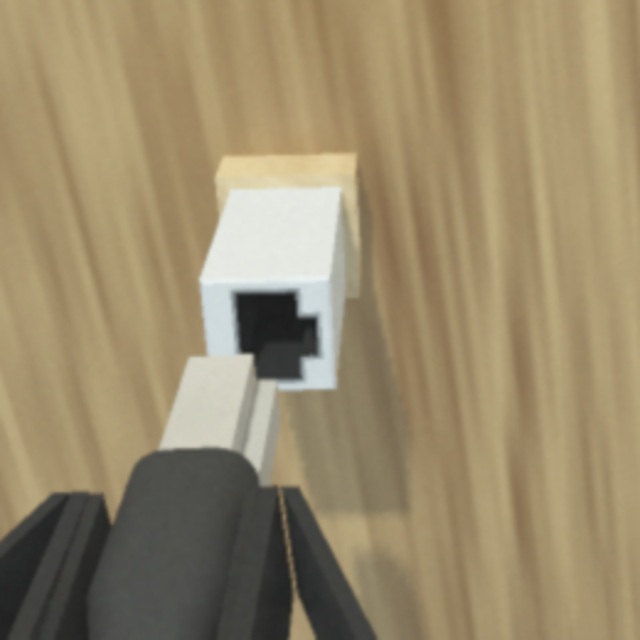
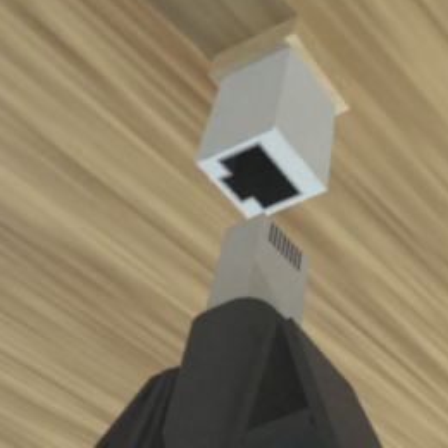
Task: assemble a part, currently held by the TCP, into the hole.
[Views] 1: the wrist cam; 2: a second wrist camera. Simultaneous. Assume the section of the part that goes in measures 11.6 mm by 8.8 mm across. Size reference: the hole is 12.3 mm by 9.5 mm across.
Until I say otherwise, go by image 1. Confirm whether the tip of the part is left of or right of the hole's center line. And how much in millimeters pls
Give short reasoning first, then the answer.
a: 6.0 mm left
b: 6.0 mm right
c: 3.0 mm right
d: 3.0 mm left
Tip at (227, 400), hole at (269, 337)
Gap along the axis ≈ 13.5 mm
Pushed straight in, it lands at (245, 325)
Its miss has a component of 25.1 px left
Scale that way ≈ 8.45 px/mm
Offset = 25.1 / 8.45 = 3.0 mm
Final answer: d
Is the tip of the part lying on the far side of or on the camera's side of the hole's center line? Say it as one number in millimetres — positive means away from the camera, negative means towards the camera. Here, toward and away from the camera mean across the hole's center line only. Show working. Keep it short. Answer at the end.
Image 1: tip at (227, 400), hole at (269, 337)
Image 2: tip at (268, 242), hole at (261, 177)
Let g be the gap along the axis, d the offset away from image 1's camera, and s the offset to the right in image 1
s ≈ -3.0 mm
In image 1 it looks 7.1 mm out along the axis: 0.58 g + 0.81 d + 0.02 s = 7.1
In image 2 it looks 9.0 mm out along the axis: 0.7 g - 0.63 d + 0.34 s = 9.0
Solving: g = 13.5 mm, d = -0.9 mm
Final answer: -0.9
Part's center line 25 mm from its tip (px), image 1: (177, 599)
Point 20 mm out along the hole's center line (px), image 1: (244, 456)
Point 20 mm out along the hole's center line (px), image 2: (239, 278)
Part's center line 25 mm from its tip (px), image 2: (238, 409)
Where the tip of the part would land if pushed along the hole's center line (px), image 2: (280, 178)
